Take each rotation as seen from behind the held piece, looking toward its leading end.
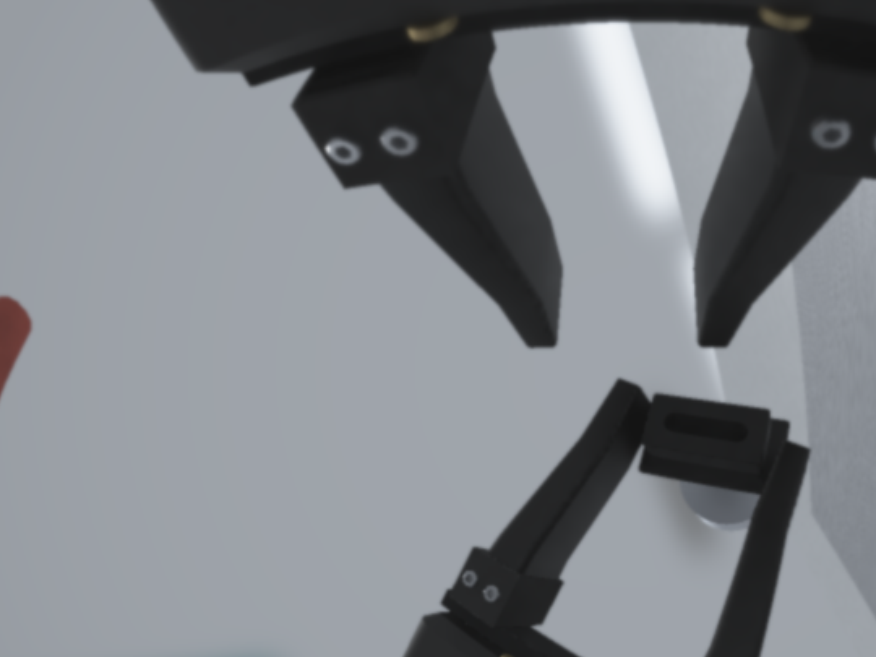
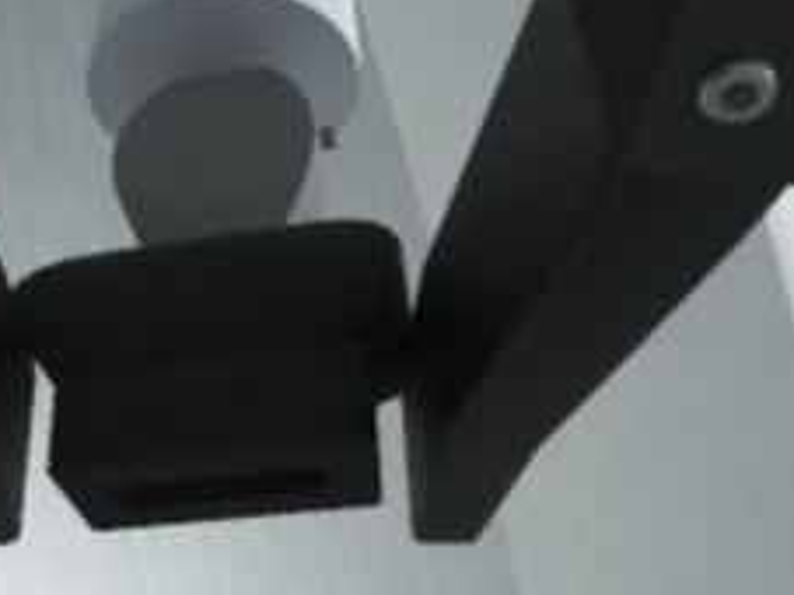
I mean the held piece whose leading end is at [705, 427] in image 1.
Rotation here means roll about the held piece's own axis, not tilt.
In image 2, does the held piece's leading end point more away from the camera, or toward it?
toward
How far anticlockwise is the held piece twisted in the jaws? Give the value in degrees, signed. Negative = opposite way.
-12
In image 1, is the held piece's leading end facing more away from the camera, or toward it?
toward
